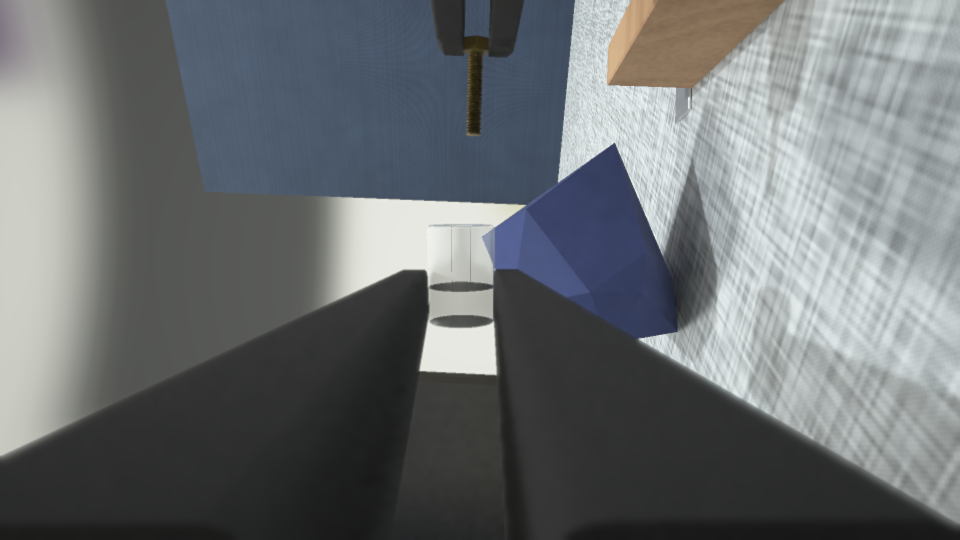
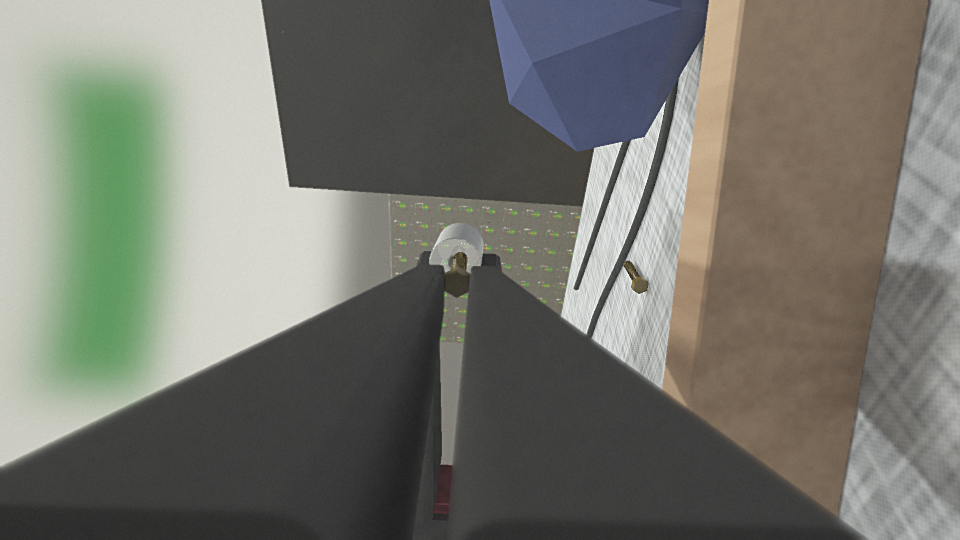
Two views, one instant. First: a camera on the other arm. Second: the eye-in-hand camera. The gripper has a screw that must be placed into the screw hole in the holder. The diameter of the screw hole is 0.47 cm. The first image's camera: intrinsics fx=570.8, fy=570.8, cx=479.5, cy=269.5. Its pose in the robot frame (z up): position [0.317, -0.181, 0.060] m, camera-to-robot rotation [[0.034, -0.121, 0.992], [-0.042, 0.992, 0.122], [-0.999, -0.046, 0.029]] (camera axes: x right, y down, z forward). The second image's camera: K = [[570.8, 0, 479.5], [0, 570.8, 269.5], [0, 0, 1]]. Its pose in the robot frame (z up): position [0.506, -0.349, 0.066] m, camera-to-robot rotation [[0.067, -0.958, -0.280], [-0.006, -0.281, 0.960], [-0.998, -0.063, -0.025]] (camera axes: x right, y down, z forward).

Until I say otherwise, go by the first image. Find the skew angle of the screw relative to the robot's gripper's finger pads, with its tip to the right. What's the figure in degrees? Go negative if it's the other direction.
0
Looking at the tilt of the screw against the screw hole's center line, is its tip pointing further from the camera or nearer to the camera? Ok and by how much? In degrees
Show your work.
If it were straight, the screw would be seen about 96° from end-on
It's seen about 96° from end-on
Its tail end leans 96 - 96 = 0°
Answer: 0°
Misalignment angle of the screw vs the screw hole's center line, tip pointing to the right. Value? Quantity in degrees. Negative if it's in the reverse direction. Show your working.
Tip at [473, 135]
20 mm back along its center line: [476, 53]
If it were straight, that would be at [473, 53]
The difference has a component of 2.9 px to the right
At about 4.0 px/mm, that's 2.9 / 4.0 = 0.7 mm
Its tail end leans asin(0.7 / 20) = 2° that way, so its tip points to the left
Answer: -2
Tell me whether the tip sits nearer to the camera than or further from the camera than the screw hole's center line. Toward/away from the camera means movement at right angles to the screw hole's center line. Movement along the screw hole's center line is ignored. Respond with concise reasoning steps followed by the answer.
The first image: tip at [473, 135], screw hole at [460, 225]
The second image: tip at [460, 258], screw hole at [455, 263]
Let g be the gap along the axis, d the offset away from the first image's camera, and s the offset to the right in the first image
s ≈ 3.3 mm
In the first image it looks 22.8 mm out along the axis: 1.0 g + 0.04 d = 22.8
In the second image it looks -1.7 mm out along the axis: 0.28 g - 0.92 d - 0.27 s = -1.7
Solving: g = 22.5 mm, d = 7.7 mm
Answer: further
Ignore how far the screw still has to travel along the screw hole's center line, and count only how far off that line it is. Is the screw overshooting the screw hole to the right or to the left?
right
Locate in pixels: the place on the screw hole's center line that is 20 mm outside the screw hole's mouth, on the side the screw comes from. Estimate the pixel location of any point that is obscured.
[460, 142]
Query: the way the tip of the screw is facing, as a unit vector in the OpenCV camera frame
[-0.03, 0.99, 0.12]
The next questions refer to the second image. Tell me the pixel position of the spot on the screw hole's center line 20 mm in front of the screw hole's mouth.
[449, 282]
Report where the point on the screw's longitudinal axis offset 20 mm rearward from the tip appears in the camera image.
[457, 279]
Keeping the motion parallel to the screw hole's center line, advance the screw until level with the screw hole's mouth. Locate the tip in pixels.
[465, 239]
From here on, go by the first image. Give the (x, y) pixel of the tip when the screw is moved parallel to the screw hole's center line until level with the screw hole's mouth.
[473, 223]
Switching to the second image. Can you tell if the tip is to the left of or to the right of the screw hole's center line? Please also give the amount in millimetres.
right, 3.4 mm
